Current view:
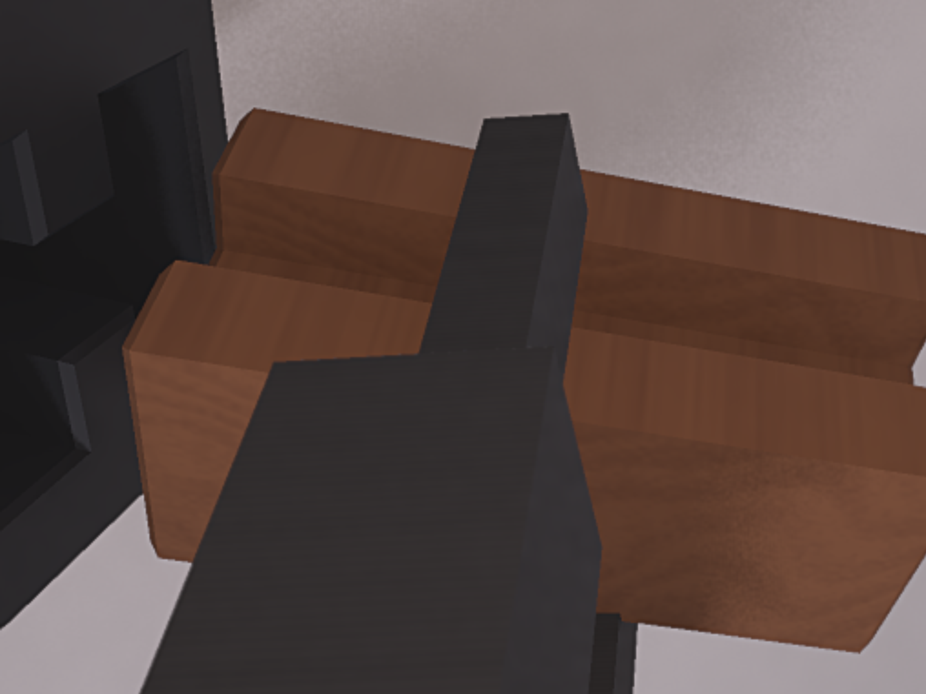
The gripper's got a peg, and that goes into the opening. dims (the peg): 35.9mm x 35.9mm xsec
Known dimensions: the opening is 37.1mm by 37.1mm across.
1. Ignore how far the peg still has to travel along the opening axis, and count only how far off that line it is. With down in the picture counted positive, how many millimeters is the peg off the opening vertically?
3 mm
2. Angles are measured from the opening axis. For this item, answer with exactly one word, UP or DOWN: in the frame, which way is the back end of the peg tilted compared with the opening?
UP
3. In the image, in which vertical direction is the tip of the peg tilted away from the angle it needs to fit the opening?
Down
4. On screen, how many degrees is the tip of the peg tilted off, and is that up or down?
3°, down
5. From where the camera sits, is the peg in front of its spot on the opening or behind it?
behind
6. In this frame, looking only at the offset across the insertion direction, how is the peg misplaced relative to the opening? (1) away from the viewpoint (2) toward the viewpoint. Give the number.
1
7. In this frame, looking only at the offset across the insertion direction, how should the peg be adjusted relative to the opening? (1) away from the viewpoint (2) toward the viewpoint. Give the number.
2
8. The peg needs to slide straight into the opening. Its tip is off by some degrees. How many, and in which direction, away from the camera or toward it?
18 degrees, toward the camera.
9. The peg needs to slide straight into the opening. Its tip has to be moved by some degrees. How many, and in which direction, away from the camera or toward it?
18 degrees, away from the camera.
